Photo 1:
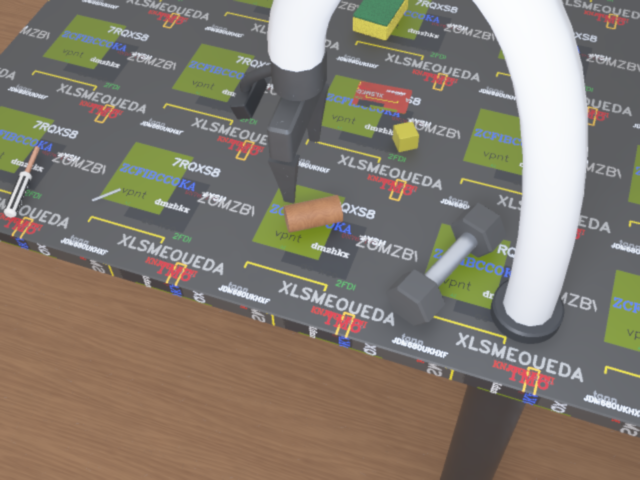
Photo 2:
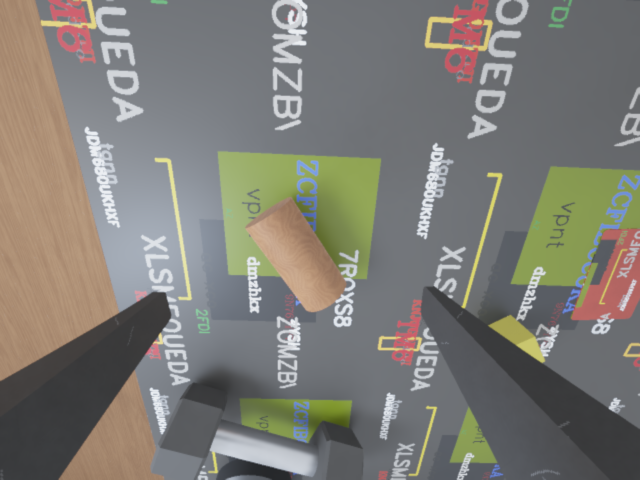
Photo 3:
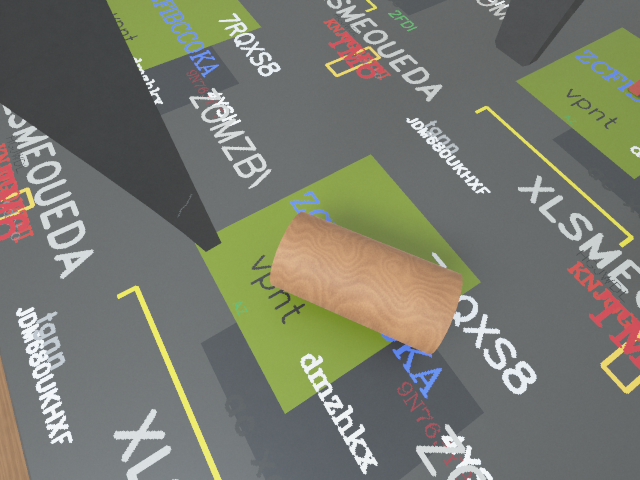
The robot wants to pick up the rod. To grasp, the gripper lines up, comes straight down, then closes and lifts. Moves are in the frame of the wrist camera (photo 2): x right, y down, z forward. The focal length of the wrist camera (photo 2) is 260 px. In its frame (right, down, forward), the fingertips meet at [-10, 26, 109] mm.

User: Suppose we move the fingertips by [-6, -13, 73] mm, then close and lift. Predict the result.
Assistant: It slips out of the fingers as they lift.

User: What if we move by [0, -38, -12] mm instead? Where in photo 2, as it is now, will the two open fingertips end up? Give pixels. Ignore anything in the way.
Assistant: [150, 210] and [434, 205]

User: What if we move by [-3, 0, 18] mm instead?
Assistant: [184, 294] and [401, 290]

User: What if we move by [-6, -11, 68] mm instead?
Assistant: [218, 262] and [373, 259]

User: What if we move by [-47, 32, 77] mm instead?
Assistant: [166, 322] and [314, 319]

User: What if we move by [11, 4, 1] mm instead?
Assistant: [196, 314] and [448, 309]

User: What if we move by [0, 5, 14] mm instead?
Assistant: [186, 306] and [410, 302]

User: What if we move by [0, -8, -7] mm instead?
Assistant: [158, 288] and [429, 283]
